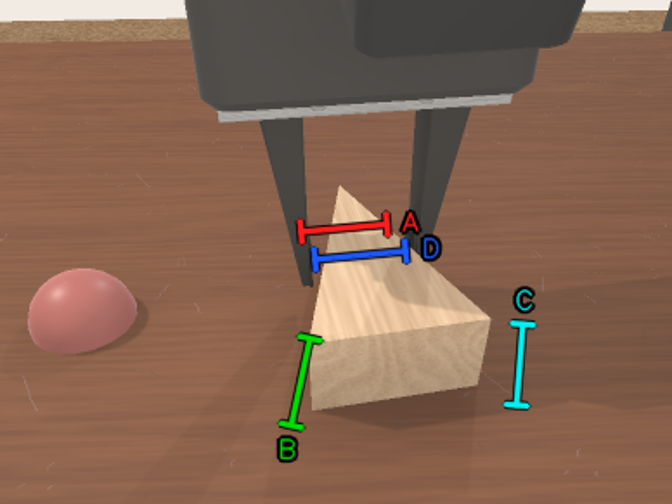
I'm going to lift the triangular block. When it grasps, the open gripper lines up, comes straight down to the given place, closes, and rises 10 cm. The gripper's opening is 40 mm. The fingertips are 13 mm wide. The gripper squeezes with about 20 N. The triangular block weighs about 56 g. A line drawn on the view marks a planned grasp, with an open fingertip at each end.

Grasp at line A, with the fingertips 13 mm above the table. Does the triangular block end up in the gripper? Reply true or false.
true
